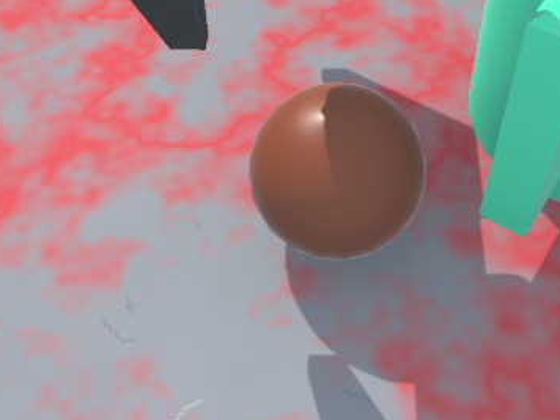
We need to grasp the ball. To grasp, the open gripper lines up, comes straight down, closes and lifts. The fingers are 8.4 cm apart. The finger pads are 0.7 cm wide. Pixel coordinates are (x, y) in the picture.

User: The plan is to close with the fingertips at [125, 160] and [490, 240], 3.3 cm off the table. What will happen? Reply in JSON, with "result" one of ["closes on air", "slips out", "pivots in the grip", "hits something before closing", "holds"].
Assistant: {"result": "slips out"}
